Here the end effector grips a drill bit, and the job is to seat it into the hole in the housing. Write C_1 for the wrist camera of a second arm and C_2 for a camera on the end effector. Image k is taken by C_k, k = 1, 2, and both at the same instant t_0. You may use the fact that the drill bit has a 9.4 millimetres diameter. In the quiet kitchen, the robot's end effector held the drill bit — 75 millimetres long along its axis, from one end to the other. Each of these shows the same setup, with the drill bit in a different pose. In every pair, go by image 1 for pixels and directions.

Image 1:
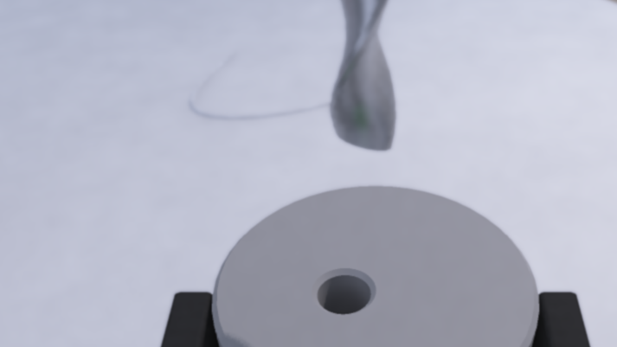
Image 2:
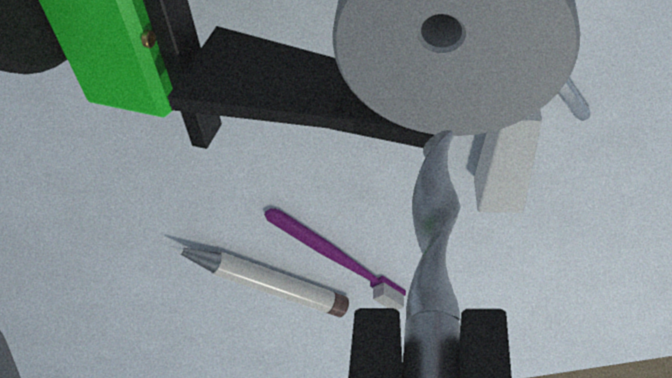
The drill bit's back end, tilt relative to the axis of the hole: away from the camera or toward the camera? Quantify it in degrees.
0°
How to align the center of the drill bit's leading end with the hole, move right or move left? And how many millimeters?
3.9 mm left

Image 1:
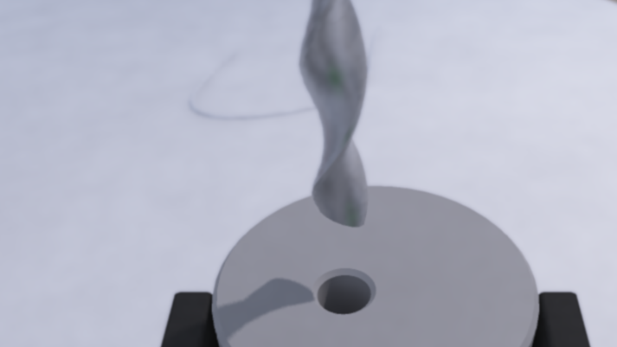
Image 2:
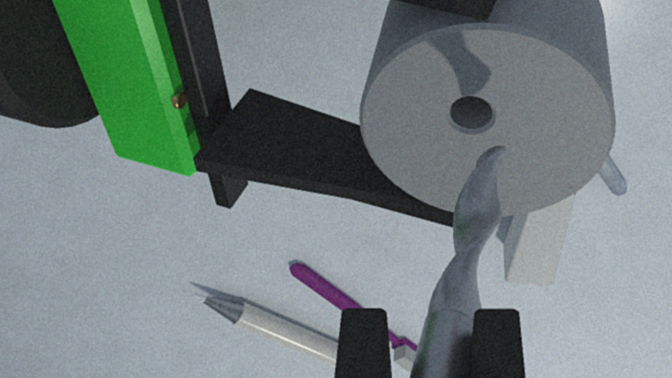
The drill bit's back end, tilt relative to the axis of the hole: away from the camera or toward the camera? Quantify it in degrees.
6° toward
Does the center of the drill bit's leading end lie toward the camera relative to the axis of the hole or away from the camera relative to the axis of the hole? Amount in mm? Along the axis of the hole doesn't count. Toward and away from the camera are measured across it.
5.3 mm away

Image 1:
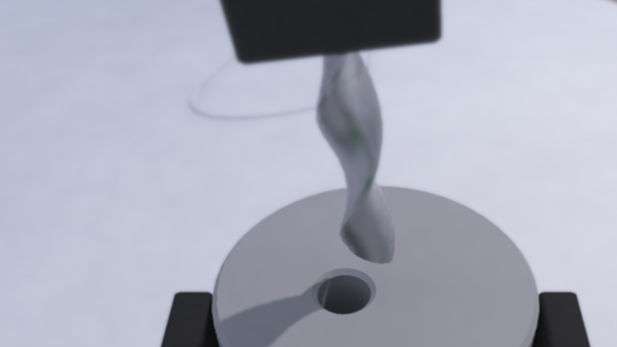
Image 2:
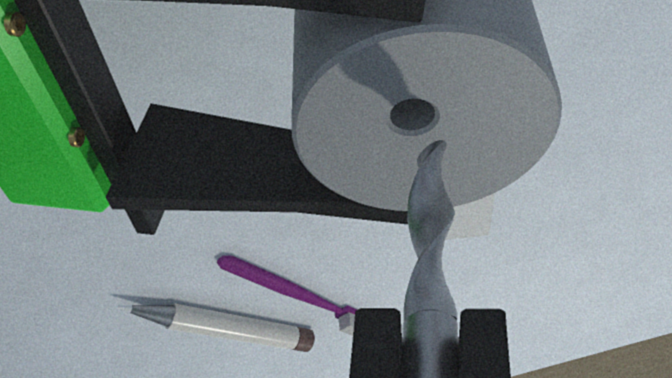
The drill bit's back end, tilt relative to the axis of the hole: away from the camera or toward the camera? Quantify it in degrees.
6° toward
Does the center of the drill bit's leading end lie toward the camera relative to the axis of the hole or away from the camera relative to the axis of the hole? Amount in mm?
3.4 mm away
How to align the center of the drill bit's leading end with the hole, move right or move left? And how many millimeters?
4.8 mm left

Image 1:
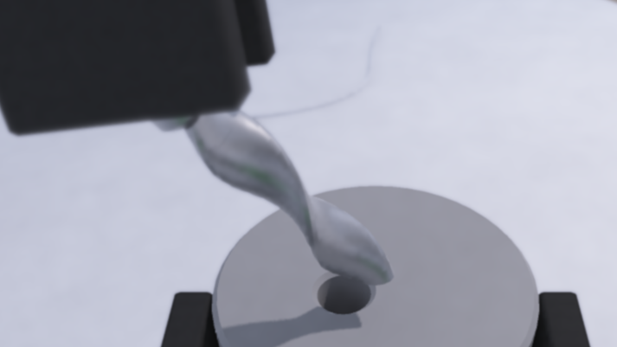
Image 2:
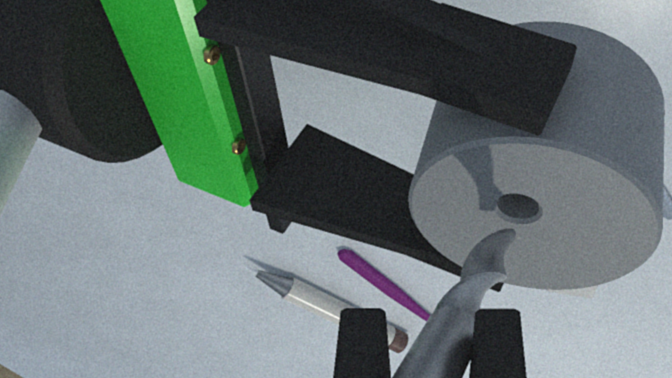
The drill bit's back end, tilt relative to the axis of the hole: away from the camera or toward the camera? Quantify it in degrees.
8° toward
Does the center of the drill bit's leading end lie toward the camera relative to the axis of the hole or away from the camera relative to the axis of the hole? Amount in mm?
2.6 mm toward
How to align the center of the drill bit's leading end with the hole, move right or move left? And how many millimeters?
5.1 mm left

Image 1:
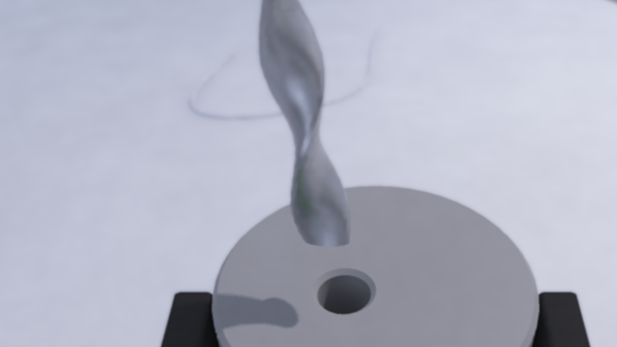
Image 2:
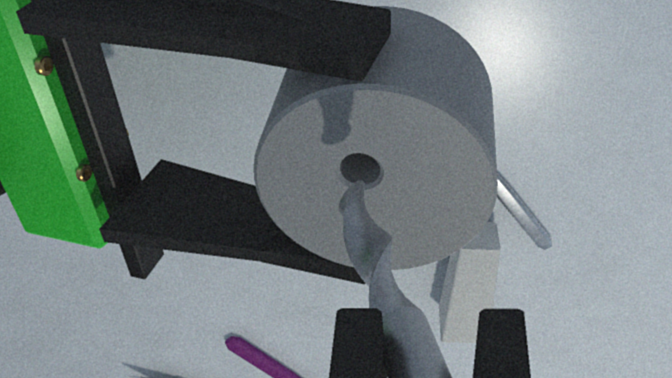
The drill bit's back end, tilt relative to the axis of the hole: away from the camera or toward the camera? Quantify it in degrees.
20° away
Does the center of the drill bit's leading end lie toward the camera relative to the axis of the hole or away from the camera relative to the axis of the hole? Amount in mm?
0.1 mm toward
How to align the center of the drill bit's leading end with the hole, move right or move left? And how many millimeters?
2.5 mm right

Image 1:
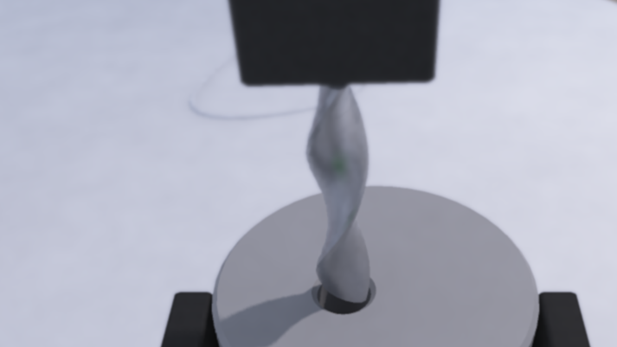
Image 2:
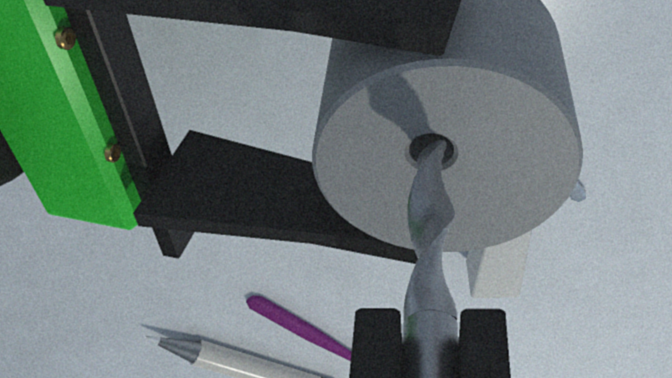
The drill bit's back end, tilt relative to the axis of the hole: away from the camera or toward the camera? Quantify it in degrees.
0°
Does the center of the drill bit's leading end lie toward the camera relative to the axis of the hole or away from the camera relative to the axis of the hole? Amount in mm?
0.0 mm
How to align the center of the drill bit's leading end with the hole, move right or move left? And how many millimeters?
0.0 mm
